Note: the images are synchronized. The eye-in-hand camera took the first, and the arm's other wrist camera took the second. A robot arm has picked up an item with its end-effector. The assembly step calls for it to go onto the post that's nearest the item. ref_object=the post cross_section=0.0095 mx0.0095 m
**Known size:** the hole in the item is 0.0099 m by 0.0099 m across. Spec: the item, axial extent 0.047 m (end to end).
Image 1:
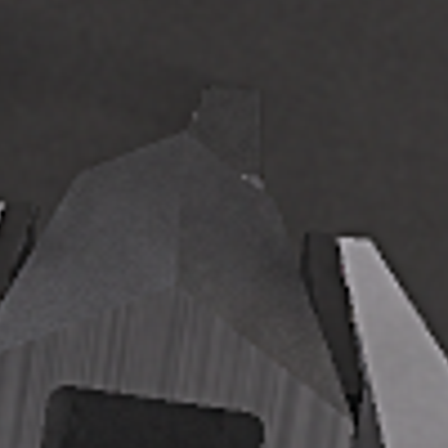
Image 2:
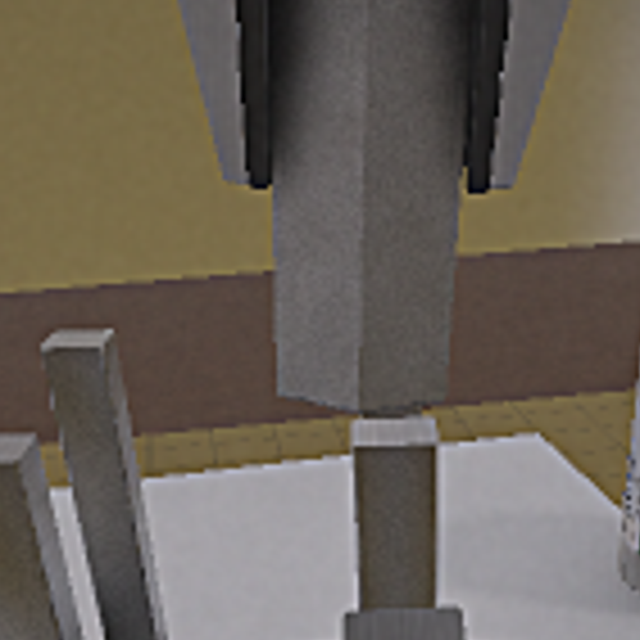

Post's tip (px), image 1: [208, 221]
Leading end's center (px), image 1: [168, 242]
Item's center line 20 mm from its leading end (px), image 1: [161, 314]
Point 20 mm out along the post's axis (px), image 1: [195, 281]
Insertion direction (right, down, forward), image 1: [0.08, -0.06, 1.00]
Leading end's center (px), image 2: [363, 385]
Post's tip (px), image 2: [394, 431]
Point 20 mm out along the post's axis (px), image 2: [390, 224]
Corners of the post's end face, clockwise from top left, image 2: [352, 420], [434, 416], [438, 443], [351, 447]
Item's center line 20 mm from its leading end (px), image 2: [369, 164]
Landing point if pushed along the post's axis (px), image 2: [365, 435]
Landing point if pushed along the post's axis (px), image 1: [173, 228]
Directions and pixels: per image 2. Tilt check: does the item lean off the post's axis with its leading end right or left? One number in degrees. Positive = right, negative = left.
-4
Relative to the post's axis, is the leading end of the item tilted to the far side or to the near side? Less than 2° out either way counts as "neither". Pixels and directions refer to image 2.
neither
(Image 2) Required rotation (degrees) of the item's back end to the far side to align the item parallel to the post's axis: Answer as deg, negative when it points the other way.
0
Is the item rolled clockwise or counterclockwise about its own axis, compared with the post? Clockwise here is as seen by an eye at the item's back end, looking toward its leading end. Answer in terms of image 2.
Clockwise
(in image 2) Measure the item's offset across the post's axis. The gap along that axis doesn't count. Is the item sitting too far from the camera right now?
No
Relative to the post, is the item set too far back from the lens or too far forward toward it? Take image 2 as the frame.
Too far forward toward the lens, 1.0 mm.
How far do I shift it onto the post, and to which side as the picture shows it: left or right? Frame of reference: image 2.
3.3 mm to the right
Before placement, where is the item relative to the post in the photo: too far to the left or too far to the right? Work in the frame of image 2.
It's too far to the left.
